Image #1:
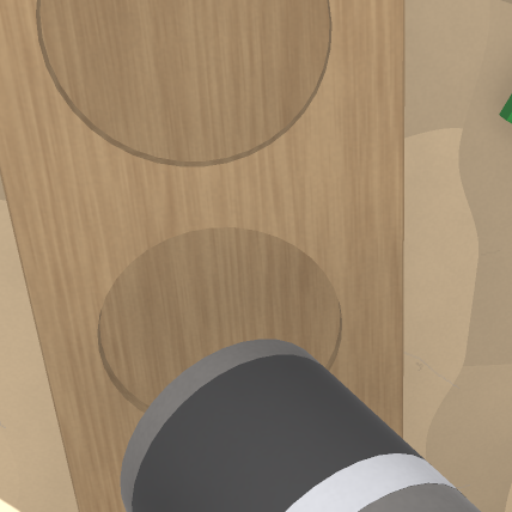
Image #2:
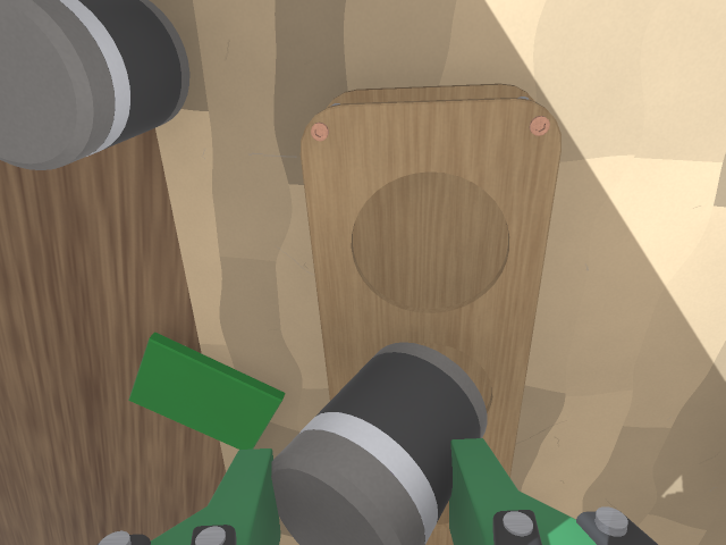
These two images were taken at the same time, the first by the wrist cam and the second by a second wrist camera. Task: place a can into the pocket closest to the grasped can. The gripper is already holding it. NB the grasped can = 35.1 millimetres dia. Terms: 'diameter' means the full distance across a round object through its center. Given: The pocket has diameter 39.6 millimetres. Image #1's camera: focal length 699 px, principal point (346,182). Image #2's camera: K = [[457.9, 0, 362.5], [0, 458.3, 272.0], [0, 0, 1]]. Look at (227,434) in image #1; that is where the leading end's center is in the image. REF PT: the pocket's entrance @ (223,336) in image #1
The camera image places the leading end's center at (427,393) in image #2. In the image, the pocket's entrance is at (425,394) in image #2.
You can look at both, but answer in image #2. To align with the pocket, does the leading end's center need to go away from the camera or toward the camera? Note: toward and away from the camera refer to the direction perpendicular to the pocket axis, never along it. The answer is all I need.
away
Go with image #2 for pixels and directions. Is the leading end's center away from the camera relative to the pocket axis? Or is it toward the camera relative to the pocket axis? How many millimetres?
toward, 11 mm
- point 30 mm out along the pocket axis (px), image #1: (224,473)
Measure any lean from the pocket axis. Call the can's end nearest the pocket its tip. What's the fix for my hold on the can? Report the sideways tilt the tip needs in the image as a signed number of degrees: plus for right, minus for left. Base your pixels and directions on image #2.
-26°
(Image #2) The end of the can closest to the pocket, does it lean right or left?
It leans right.
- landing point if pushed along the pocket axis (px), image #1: (227,389)
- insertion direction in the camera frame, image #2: [0.13, -0.49, 0.86]
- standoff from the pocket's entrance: 11 mm
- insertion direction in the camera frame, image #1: [-0.16, -0.37, 0.91]
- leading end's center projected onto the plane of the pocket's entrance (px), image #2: (427,367)
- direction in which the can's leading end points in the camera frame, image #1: [-0.58, -0.31, 0.75]
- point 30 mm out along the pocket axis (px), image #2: (424,481)
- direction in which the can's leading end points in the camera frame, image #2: [0.55, -0.42, 0.72]
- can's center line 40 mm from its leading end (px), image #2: (342,509)
